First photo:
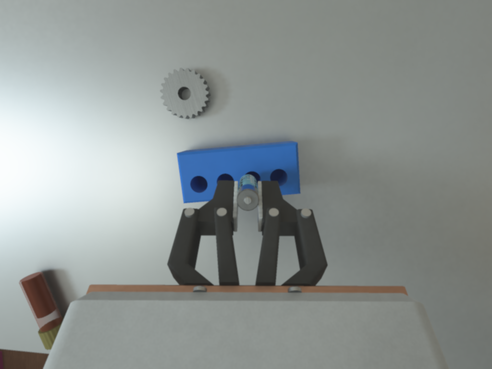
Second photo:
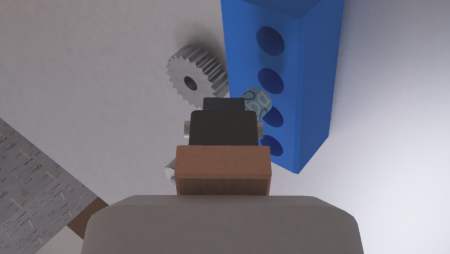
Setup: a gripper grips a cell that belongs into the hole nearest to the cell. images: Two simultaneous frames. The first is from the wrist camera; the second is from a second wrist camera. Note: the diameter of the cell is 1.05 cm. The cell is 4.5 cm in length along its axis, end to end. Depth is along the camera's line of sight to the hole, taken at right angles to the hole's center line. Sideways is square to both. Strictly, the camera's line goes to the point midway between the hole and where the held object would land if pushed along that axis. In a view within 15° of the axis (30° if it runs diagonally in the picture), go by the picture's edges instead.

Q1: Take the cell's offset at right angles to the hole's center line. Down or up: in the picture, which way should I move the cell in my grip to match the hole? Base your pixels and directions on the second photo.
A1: up
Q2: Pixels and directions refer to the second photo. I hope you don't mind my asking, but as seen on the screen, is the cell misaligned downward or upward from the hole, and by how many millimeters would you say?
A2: Downward, 1.6 mm
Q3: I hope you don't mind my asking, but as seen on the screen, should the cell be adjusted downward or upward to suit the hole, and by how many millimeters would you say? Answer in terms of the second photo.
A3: Upward, 1.6 mm
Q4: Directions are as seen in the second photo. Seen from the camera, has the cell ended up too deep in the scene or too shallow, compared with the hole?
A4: Too deep
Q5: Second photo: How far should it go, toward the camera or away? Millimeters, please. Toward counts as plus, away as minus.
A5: +1.9 mm
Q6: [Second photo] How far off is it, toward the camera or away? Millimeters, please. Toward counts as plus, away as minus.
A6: -1.9 mm
